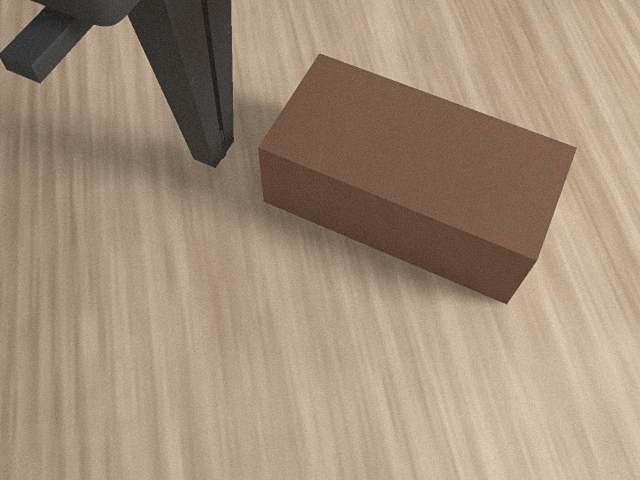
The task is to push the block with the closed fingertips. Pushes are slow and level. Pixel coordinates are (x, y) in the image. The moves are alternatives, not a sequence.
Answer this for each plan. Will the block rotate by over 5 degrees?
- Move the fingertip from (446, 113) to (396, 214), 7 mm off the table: No.
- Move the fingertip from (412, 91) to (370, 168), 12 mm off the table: Yes.
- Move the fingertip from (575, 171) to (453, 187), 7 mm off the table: Yes.
